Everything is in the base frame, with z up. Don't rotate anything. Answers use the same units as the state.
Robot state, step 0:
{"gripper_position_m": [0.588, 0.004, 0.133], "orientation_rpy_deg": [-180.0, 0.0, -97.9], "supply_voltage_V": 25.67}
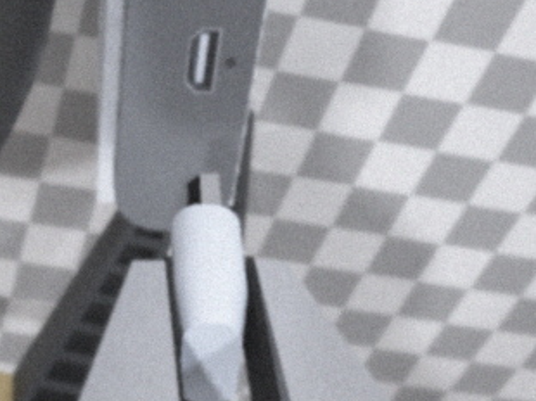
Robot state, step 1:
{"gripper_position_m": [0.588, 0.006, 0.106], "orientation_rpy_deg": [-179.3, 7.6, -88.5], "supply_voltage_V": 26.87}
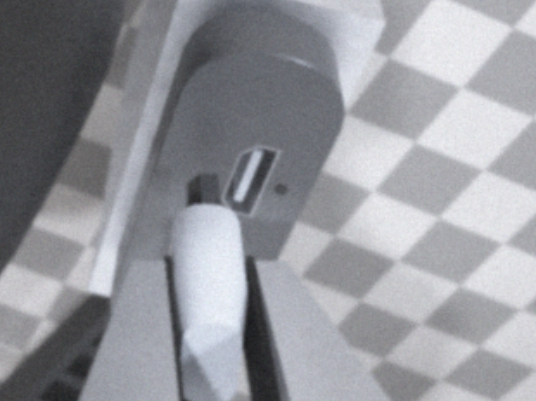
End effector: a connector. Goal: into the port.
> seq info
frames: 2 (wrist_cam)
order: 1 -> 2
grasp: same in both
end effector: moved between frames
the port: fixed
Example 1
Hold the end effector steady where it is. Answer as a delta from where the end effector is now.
[0.000, 0.000, 0.000]
